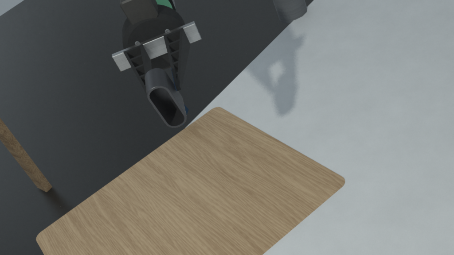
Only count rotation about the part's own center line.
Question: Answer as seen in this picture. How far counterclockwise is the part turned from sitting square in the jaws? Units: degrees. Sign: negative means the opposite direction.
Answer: +5

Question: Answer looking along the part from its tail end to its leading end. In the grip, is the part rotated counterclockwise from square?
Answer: no

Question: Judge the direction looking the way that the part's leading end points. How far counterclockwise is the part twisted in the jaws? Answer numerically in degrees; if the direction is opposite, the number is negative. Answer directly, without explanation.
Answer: -5

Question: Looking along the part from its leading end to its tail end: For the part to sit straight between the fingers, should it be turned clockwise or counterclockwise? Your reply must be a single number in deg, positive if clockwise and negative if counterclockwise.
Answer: +5
